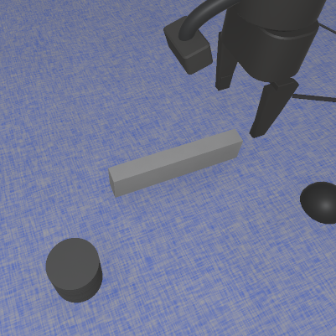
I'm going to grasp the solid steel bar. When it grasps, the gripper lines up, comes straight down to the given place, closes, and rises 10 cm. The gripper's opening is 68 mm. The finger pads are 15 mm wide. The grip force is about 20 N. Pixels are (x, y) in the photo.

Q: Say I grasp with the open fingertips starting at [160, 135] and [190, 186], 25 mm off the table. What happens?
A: It's held firmly, and lifts cleanly.
